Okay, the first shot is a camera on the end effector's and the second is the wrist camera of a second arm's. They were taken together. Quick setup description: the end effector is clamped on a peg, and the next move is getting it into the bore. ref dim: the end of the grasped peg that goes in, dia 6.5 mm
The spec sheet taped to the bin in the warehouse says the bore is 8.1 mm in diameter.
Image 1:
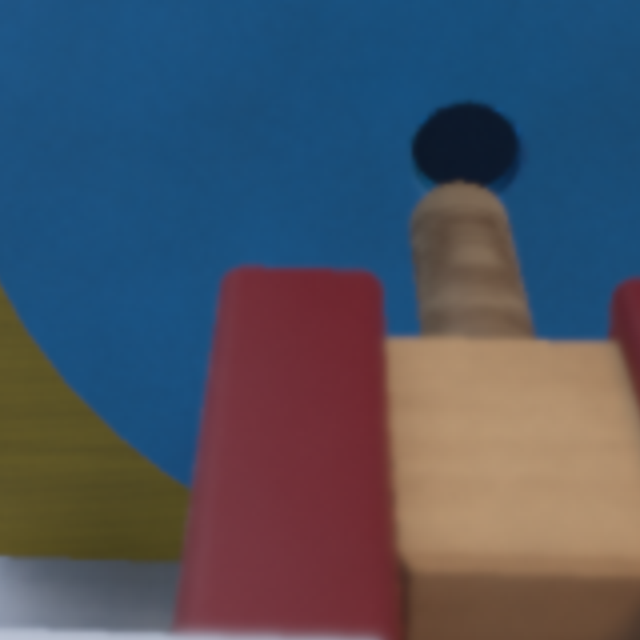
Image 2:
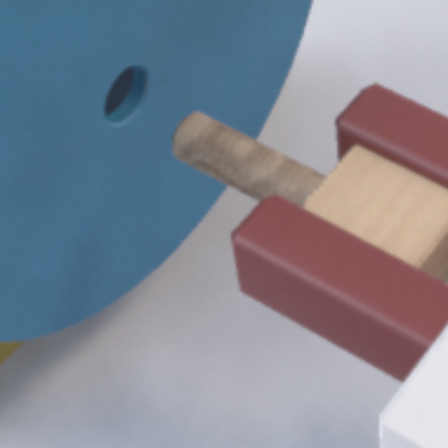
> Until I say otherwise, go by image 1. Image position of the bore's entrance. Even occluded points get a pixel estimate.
[466, 157]
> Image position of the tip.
[457, 220]
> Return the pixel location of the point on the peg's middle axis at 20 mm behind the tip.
[490, 411]
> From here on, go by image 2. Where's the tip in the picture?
[183, 132]
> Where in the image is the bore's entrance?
[127, 95]
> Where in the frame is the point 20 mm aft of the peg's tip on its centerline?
[314, 199]
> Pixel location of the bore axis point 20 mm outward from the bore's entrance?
[250, 159]
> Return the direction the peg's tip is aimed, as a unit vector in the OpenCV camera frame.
[-0.84, -0.41, 0.36]
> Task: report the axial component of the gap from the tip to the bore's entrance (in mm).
10.6
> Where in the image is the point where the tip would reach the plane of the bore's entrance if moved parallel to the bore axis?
[119, 99]
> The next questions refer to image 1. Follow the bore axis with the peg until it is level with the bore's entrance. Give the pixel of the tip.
[446, 147]
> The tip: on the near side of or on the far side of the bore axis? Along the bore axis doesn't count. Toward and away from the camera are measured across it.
Near side
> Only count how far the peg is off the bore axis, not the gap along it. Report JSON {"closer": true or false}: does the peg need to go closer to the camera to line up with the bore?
{"closer": false}
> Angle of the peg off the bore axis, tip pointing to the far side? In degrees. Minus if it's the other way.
0
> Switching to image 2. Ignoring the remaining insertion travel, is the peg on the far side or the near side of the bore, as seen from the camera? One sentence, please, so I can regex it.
It is on the near side.
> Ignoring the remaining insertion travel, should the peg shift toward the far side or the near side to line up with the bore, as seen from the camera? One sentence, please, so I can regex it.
It should shift toward the far side.
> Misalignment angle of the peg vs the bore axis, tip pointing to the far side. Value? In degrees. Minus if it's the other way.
-1
